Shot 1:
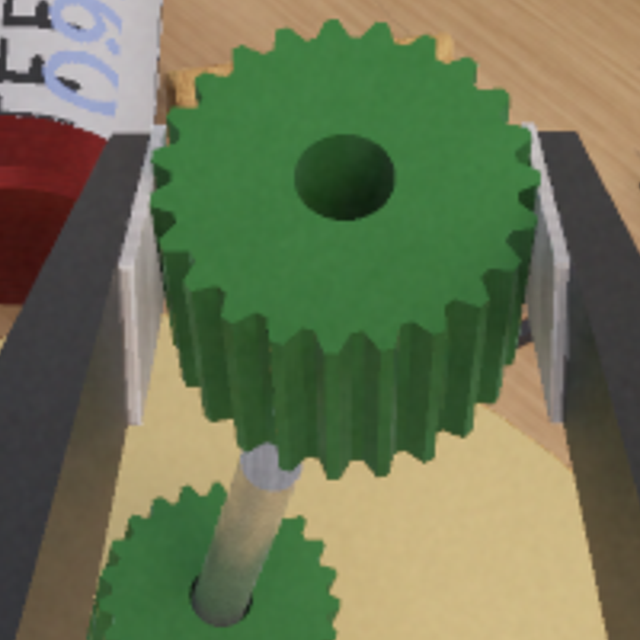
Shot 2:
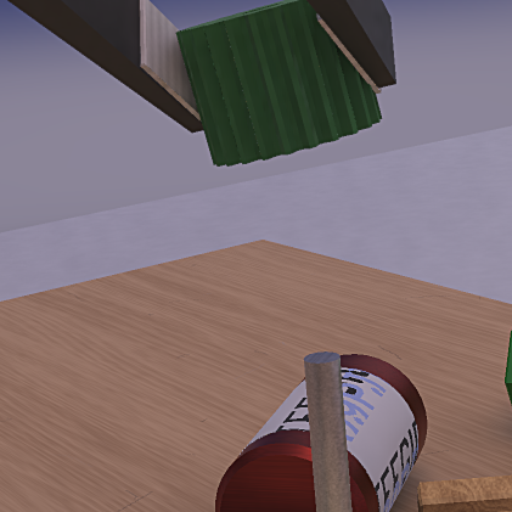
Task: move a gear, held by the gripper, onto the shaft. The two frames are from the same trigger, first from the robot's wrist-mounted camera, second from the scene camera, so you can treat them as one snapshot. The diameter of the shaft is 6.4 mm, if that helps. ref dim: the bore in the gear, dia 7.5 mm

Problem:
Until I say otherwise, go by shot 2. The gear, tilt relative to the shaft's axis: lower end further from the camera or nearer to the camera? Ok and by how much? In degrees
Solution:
nearer, 3 degrees
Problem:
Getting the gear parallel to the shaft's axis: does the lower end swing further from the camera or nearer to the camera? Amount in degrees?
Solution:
further, 3 degrees
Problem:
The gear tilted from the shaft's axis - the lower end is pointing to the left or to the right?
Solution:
right
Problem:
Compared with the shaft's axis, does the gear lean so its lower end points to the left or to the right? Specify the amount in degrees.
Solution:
right, 11 degrees
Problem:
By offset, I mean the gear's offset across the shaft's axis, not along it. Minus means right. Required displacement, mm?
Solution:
-1 mm
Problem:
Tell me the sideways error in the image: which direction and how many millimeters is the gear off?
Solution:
Left, 1 mm
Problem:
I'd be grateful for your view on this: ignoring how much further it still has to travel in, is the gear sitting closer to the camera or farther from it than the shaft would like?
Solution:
closer
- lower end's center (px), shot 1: (345,318)
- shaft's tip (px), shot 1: (271,461)
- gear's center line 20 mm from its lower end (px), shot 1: (344,192)
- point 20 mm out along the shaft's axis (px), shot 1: (304,373)
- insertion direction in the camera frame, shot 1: [-0.19, 0.55, 0.81]
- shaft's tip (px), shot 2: (321,357)
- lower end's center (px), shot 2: (297,141)
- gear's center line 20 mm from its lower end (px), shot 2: (265,22)
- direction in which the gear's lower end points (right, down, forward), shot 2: [0.26, 0.94, 0.22]
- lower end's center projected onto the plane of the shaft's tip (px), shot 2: (316,365)
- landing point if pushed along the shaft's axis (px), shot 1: (273,502)
